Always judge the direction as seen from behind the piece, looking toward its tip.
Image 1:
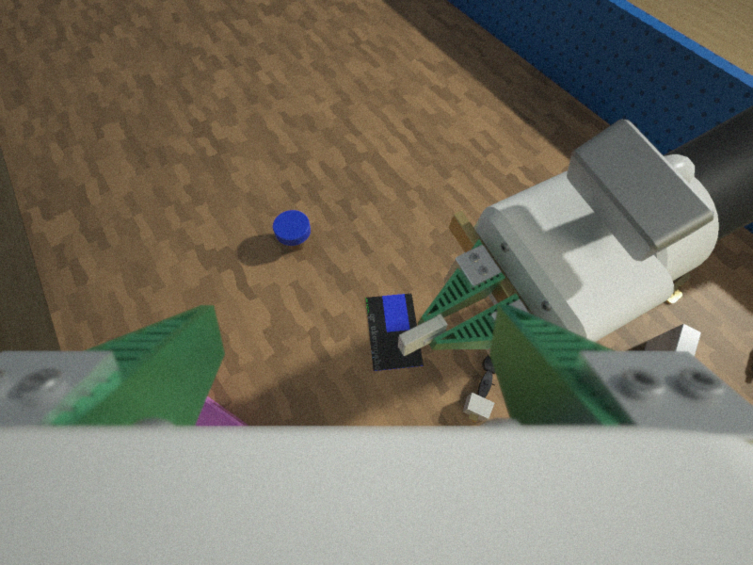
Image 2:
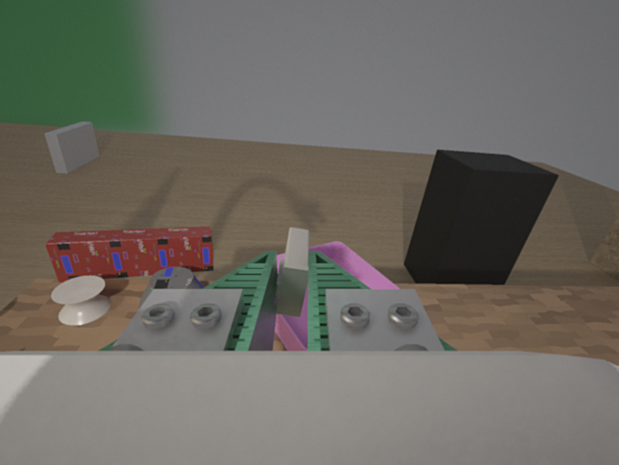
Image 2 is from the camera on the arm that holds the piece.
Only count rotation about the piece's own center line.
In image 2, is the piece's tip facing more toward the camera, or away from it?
away
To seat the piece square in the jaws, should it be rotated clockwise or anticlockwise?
anticlockwise
